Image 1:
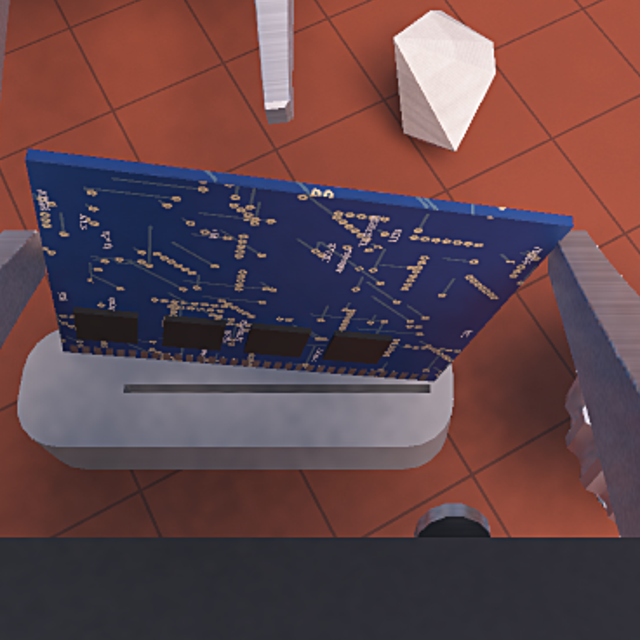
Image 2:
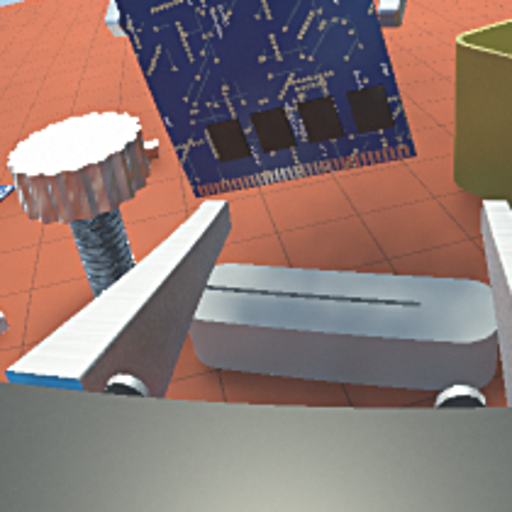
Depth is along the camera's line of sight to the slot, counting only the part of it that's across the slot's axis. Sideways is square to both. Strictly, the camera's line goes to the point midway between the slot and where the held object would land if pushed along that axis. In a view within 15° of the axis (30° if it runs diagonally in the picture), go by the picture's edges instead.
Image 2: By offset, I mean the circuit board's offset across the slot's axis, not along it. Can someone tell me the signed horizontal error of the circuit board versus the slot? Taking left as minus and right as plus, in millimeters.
+2 mm
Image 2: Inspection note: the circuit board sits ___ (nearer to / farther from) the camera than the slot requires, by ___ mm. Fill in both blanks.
Farther from, 7 mm
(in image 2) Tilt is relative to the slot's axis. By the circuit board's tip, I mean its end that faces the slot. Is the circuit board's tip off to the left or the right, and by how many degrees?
The right, 13°
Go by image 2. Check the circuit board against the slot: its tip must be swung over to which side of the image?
Left
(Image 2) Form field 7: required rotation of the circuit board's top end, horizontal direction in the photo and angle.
Right, 13°
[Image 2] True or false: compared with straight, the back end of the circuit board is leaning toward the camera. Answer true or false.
false
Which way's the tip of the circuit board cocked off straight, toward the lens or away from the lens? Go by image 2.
Toward
